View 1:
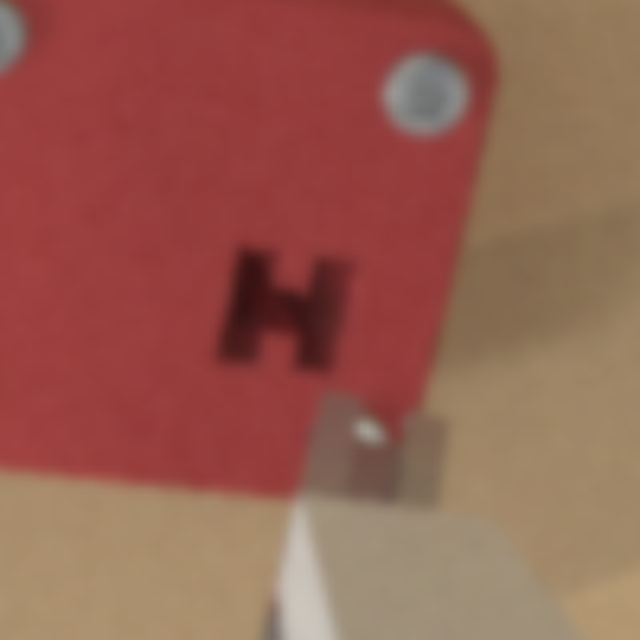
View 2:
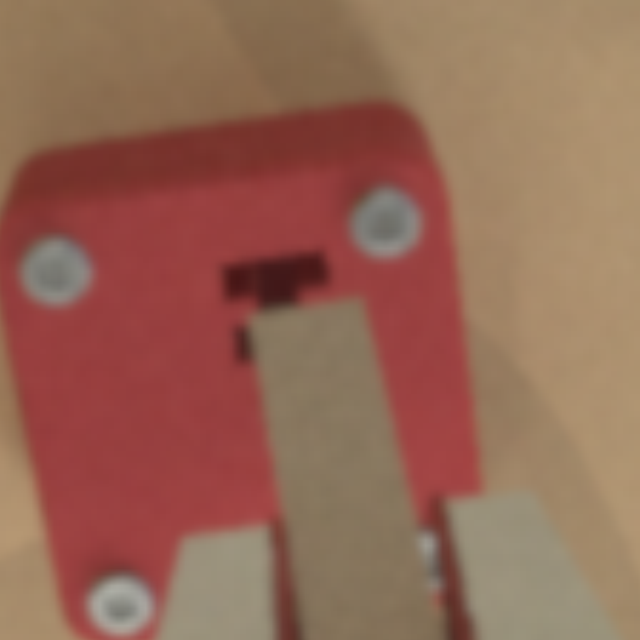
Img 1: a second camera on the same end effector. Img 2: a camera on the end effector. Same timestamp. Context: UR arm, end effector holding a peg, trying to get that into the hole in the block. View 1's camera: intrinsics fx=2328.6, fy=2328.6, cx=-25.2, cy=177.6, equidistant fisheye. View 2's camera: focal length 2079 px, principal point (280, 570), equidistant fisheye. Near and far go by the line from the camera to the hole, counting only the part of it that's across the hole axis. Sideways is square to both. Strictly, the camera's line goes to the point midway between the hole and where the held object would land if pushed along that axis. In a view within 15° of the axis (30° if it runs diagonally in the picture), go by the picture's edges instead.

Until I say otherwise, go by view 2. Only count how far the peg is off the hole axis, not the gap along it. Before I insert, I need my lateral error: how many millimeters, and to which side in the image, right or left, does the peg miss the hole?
2.1 mm, right
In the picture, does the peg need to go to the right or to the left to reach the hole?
It needs to go to the left.
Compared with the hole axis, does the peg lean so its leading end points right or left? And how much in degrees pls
Left, 4 degrees
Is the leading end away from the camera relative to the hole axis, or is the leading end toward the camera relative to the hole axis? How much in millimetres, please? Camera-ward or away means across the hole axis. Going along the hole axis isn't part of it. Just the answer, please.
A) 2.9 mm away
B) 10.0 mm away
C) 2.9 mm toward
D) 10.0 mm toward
C
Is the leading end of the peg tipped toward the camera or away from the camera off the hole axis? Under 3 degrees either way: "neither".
Toward
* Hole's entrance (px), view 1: (287, 312)
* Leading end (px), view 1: (373, 460)
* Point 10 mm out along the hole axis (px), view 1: (314, 371)
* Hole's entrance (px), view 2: (279, 307)
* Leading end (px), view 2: (311, 351)
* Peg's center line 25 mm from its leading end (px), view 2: (360, 588)
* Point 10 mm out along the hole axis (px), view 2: (282, 351)
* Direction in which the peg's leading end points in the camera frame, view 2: [-0.11, -0.68, 0.72]
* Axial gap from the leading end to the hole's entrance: 18.1 mm
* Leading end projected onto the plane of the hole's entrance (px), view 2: (302, 271)
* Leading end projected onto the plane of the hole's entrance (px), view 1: (318, 347)
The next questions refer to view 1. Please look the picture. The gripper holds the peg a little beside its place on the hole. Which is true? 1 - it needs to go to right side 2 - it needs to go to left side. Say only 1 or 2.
2
